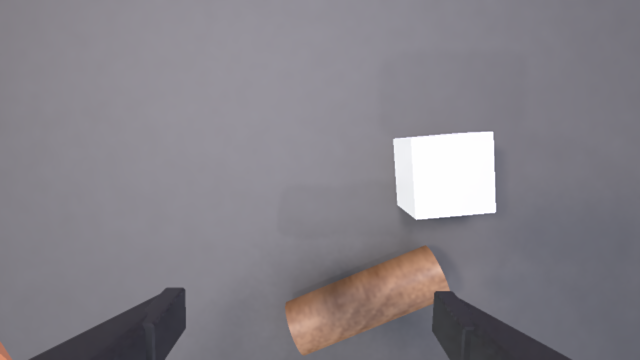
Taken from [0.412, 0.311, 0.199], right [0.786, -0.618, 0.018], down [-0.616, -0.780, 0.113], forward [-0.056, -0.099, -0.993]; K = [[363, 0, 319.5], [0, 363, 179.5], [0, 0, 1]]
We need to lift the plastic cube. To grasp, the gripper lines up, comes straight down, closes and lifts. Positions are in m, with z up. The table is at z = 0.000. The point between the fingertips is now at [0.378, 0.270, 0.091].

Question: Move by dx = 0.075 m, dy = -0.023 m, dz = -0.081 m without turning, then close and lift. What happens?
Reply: It's held firmly, and lifts cleanly.
